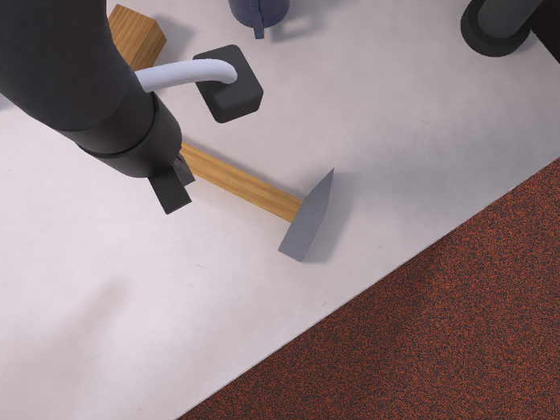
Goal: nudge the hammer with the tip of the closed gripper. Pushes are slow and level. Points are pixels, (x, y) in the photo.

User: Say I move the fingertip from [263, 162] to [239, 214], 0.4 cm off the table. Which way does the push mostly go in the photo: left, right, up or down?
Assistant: down

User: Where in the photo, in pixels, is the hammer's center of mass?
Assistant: [298, 216]

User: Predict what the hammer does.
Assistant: It slides, and turns counterclockwise by about 40° (seen from above).
